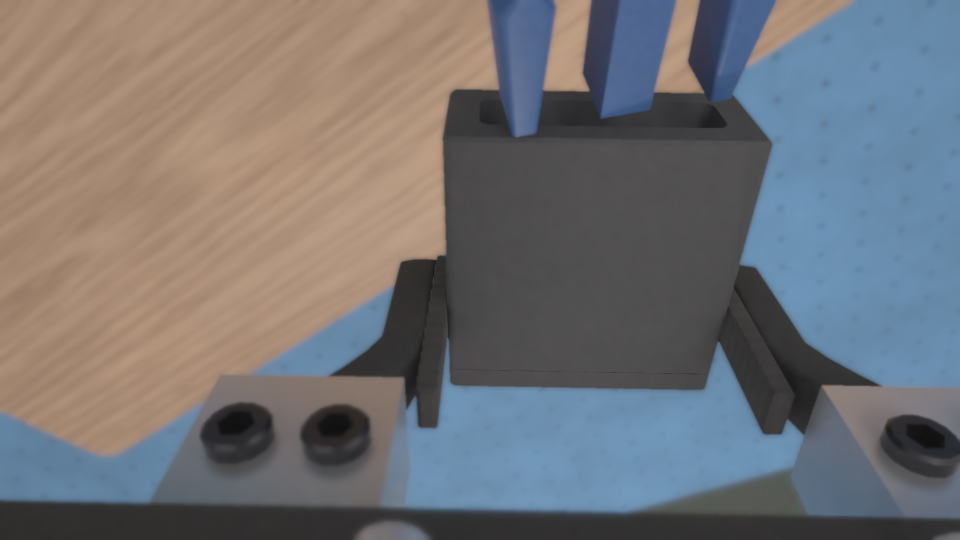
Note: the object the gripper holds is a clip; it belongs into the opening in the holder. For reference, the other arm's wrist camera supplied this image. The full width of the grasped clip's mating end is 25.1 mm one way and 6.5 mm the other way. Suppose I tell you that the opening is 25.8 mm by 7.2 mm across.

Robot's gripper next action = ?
Tilt the clip's back end 2 degrees to the left and 24 degrees further from the camera, pivoting on its leading end. Twist it 12 degrees clockwise, as seen from its back end. Shift the clip 1.3 mm to the left and 2.3 mm further from the camera. Then slide it straight in.
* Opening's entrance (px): [600, 113]
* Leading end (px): [614, 94]
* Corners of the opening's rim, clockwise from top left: [480, 99], [712, 102], [730, 128], [478, 124]
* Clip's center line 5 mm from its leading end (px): [621, 55]
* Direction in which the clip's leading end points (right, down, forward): [0.03, 0.52, 0.85]
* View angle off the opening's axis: 69 degrees
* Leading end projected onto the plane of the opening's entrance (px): [611, 122]
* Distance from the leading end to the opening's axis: 2.7 mm
